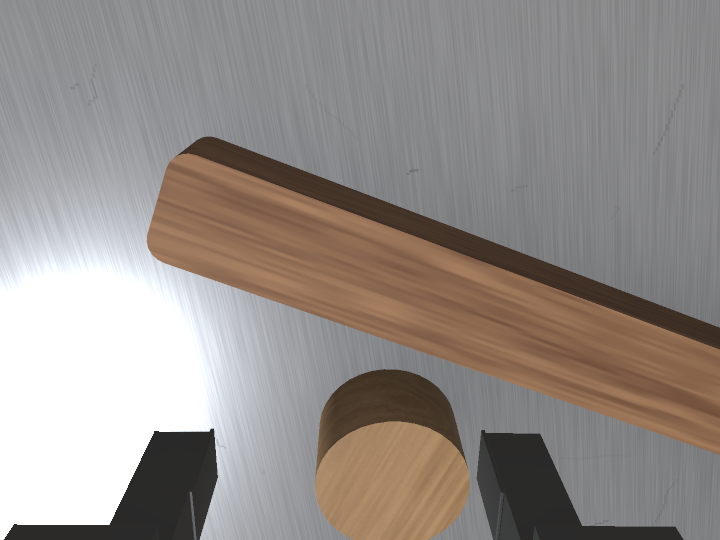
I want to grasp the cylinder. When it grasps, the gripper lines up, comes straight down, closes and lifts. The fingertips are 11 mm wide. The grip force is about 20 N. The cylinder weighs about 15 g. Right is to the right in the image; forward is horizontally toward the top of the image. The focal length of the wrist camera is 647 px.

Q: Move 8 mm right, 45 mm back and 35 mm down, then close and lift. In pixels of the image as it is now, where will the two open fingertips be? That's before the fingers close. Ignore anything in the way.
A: (286, 512) and (473, 512)

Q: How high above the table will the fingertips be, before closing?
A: 11 mm

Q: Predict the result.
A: A finger catches its edge, and pushes it aside.
